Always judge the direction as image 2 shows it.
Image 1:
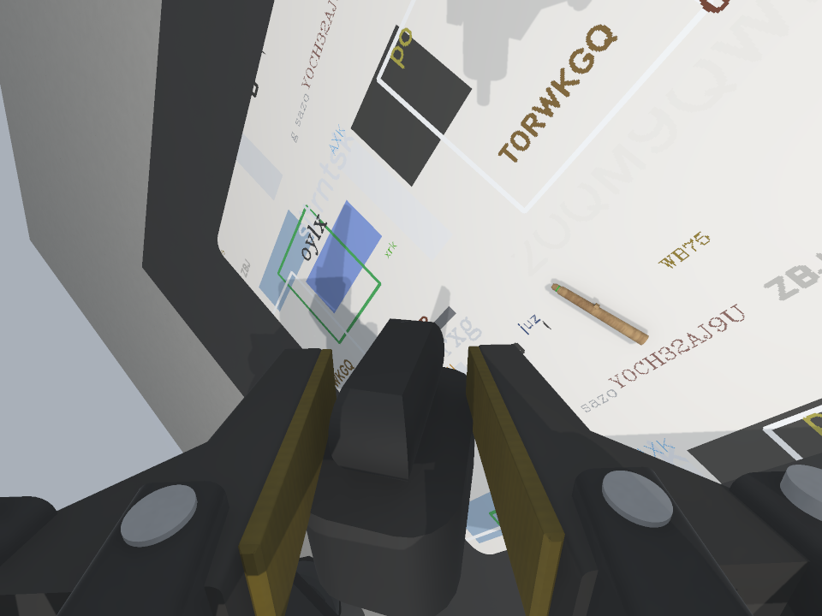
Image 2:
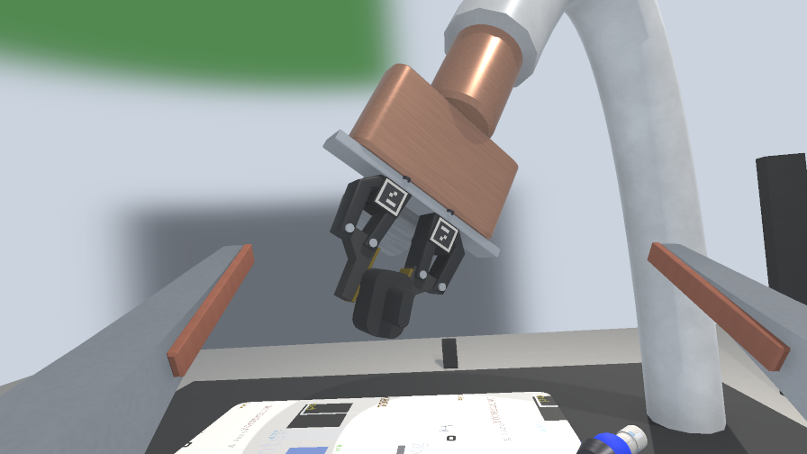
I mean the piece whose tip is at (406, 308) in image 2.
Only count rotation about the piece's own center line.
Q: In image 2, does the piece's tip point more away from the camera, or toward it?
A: toward

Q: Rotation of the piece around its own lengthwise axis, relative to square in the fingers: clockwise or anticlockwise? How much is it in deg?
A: 16.8 deg anticlockwise
